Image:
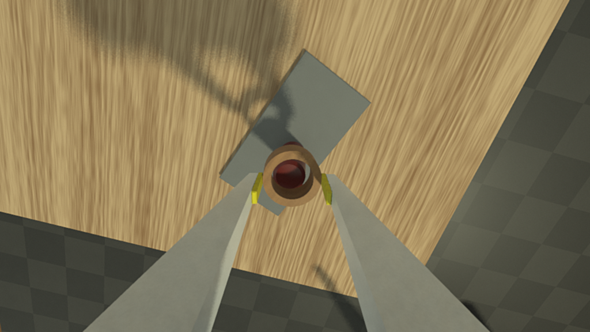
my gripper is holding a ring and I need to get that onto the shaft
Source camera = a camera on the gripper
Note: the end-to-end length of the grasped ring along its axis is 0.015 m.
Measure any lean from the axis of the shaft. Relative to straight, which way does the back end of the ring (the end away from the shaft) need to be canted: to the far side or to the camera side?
Far side
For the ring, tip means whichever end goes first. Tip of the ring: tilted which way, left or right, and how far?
6° to the left
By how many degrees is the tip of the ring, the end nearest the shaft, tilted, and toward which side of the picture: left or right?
6° to the left
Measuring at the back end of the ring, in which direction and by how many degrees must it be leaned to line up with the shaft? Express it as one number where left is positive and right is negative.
+6°
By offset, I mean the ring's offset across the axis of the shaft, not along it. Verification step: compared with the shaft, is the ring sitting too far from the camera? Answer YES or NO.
NO
